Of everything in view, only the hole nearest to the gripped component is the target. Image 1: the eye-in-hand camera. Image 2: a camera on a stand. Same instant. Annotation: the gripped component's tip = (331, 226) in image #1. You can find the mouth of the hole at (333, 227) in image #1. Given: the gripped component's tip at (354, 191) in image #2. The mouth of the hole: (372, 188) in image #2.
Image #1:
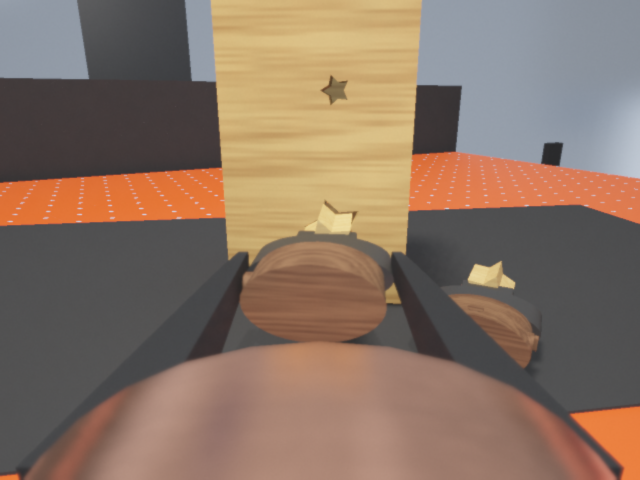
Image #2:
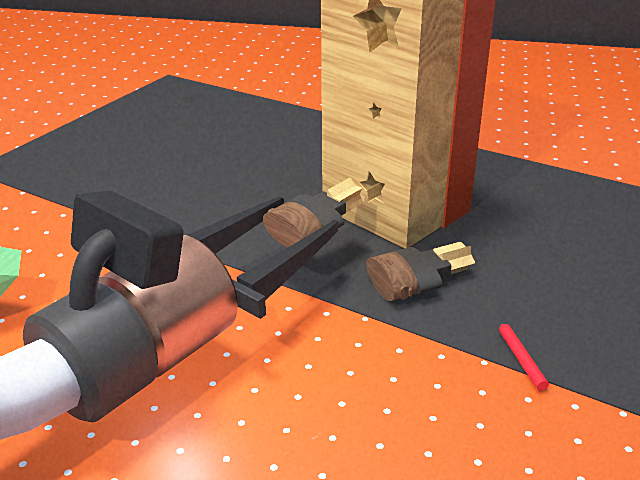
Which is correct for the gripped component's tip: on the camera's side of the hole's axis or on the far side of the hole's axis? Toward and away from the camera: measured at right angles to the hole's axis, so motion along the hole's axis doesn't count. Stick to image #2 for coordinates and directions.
Camera's side
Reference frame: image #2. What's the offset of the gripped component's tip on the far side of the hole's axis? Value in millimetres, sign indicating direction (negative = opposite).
-4.4
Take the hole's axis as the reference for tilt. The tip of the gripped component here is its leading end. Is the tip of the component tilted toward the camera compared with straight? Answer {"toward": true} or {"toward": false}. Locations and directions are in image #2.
{"toward": true}
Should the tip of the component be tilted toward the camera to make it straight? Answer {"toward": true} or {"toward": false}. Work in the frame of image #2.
{"toward": false}
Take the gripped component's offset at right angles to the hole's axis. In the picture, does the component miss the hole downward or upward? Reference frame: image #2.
It misses upward in the picture.
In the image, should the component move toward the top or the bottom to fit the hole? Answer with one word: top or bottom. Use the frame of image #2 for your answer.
bottom
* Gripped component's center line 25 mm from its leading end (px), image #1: (326, 247)
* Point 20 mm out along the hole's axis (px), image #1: (331, 240)
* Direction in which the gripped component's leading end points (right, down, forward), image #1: [0.10, -0.34, 0.94]
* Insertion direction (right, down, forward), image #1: [0.08, -0.31, 0.95]
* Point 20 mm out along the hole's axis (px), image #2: (355, 198)
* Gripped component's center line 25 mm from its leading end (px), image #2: (330, 204)
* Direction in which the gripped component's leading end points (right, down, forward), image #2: [0.71, -0.42, 0.57]
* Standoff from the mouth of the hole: 21.4 mm
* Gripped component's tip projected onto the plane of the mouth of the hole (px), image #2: (373, 180)
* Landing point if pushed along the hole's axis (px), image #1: (334, 214)
